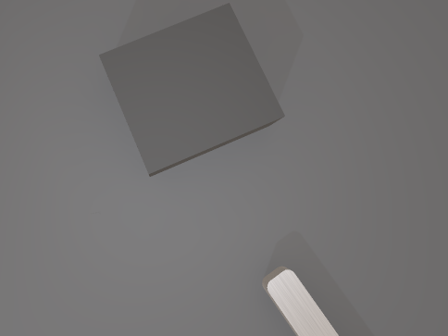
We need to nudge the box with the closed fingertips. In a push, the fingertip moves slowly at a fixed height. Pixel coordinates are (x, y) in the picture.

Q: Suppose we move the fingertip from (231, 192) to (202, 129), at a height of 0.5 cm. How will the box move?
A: It slides along with almost no turn.

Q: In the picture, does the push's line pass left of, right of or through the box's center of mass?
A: Through it

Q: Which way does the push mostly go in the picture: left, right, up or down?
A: up
